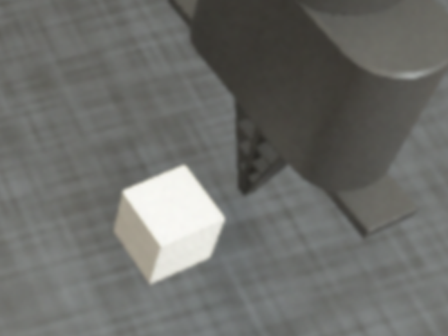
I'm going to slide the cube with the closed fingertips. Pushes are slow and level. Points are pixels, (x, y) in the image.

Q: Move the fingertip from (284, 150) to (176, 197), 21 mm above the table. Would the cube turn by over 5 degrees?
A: Yes
